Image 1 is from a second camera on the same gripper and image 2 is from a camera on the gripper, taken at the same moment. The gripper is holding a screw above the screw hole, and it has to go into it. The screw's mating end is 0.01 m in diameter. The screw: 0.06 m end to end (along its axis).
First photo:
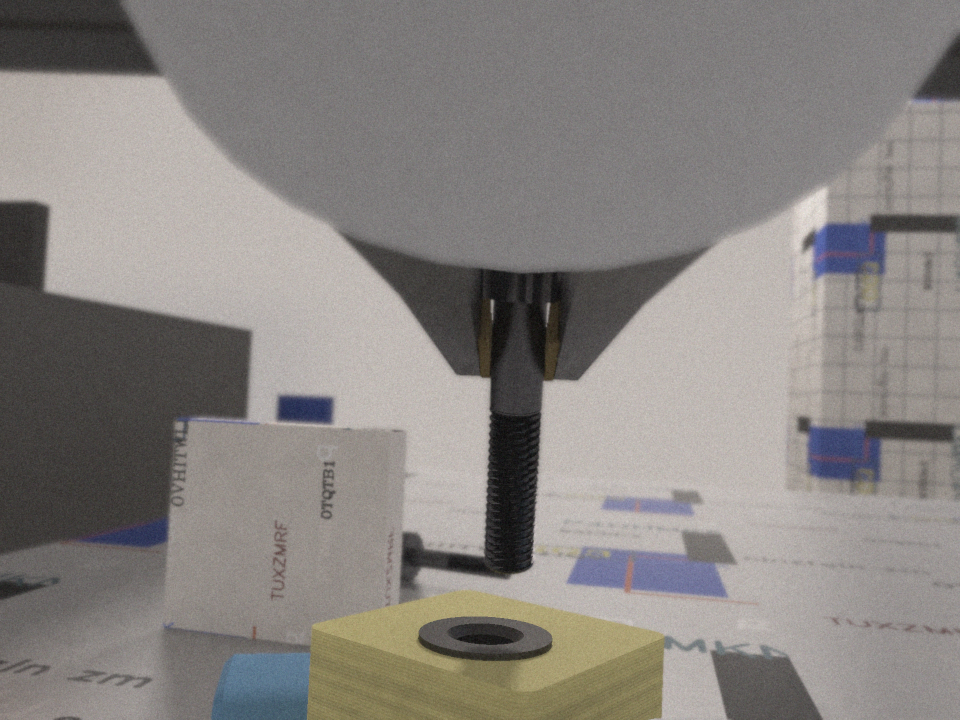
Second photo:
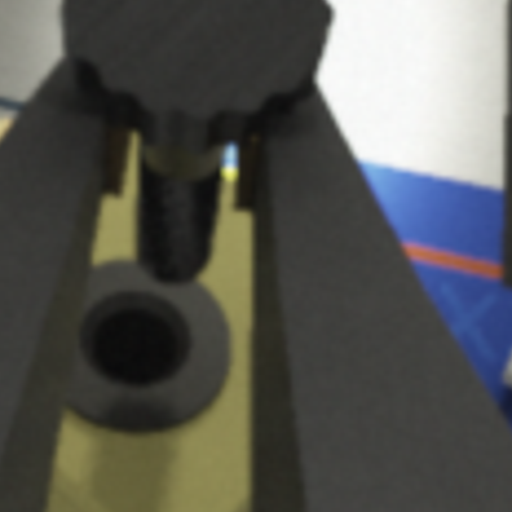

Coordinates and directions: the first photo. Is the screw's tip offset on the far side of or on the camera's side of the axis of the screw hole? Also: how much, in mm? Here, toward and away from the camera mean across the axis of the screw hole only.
4.5 mm to the far side
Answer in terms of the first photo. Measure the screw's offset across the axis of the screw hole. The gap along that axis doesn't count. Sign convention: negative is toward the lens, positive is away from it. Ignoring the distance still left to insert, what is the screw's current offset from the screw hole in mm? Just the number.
4.5
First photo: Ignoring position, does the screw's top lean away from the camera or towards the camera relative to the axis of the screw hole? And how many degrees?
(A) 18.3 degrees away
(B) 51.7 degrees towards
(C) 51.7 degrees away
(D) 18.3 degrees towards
D
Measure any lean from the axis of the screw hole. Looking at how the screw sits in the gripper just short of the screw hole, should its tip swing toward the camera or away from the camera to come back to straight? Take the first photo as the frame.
Its tip should swing 18.3° toward the camera.
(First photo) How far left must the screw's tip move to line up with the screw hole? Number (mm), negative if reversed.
3.8
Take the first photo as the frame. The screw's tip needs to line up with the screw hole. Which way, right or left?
left
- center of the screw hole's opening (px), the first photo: (485, 633)
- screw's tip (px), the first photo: (508, 562)
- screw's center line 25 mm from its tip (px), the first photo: (514, 440)
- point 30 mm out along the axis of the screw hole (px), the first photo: (492, 472)
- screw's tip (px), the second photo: (173, 248)
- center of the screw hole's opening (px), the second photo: (135, 337)
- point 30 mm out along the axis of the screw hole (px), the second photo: (146, 176)
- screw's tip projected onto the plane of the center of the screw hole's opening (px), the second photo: (167, 310)
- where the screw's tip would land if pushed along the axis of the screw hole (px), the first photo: (506, 628)
